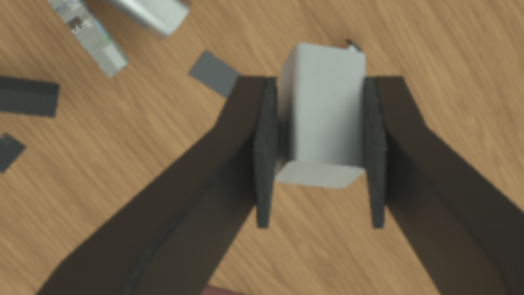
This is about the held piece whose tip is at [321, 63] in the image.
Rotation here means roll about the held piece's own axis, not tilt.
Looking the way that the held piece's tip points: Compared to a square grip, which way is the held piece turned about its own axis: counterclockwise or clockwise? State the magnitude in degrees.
Clockwise, 16°
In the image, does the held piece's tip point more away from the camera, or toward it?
Away
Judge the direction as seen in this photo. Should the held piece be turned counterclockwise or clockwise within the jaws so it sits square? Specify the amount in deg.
Counterclockwise, 16°
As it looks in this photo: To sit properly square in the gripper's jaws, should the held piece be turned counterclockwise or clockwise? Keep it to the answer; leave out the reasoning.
Counterclockwise
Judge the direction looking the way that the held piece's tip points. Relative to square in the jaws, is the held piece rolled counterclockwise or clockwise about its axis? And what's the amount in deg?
Clockwise, 16°
